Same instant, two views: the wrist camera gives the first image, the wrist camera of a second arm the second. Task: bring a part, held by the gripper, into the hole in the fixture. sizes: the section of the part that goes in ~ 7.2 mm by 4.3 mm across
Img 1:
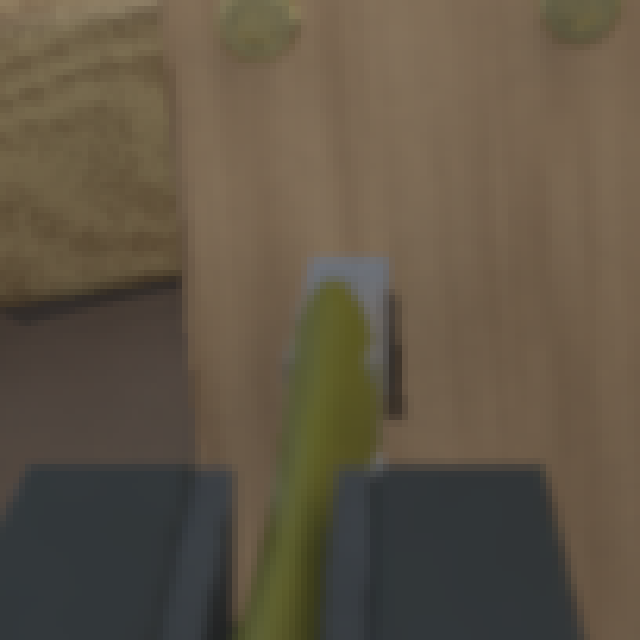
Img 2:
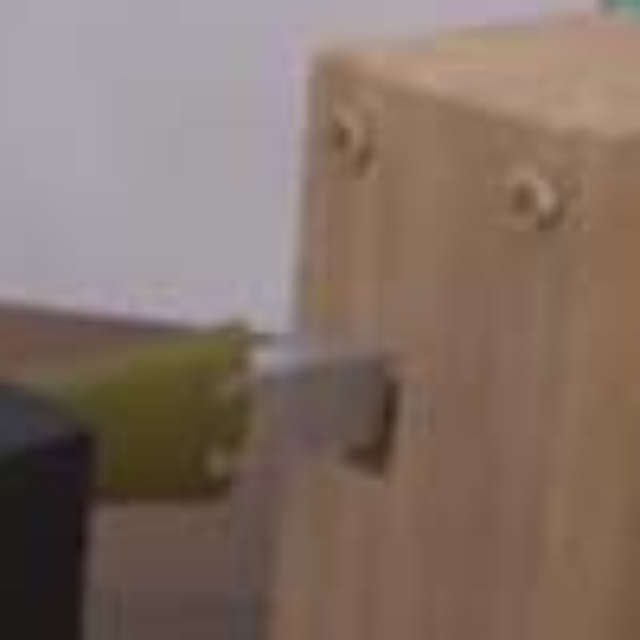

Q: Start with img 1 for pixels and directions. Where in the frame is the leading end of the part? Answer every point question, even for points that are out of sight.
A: (351, 317)
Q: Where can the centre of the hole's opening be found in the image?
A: (357, 358)
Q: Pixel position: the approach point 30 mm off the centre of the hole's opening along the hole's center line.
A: (335, 636)
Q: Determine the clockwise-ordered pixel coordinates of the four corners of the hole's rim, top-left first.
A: (309, 296), (396, 291), (404, 420), (318, 425)
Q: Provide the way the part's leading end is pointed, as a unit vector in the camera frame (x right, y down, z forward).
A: [0.03, -0.15, 0.99]
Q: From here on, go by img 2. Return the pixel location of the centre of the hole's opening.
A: (370, 422)
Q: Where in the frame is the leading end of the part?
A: (368, 388)
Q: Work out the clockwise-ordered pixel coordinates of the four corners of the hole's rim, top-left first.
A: (351, 362), (399, 381), (390, 481), (343, 461)
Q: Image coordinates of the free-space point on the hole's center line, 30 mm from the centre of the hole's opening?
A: (51, 508)
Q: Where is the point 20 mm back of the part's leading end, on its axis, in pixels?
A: (158, 421)
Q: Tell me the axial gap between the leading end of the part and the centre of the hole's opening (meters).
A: 0.0004 m
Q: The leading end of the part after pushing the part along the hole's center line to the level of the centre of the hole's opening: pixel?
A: (372, 387)
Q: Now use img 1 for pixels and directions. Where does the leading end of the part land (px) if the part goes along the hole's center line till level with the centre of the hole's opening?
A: (351, 314)
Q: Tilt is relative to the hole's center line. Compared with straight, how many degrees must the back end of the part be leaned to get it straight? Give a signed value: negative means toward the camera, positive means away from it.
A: +3.4°
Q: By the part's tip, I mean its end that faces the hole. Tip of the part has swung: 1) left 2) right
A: 2
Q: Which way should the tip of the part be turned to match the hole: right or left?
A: Left
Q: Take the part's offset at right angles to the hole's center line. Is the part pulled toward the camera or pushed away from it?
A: pulled
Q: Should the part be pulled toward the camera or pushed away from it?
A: pushed
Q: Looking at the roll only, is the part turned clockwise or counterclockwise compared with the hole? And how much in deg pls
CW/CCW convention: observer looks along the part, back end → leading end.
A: Clockwise, 3.2 degrees
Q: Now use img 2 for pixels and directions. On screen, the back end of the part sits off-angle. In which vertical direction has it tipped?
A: Up
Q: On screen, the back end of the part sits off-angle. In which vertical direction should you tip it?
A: Down
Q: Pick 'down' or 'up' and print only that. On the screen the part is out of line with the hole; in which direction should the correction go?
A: down
